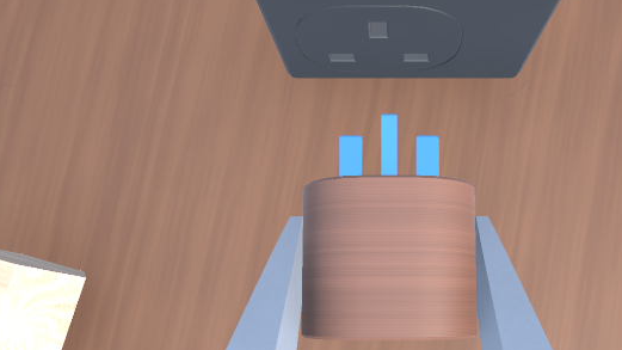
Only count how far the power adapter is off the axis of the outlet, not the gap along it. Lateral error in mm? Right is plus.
2.8 mm
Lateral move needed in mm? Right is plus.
-2.8 mm
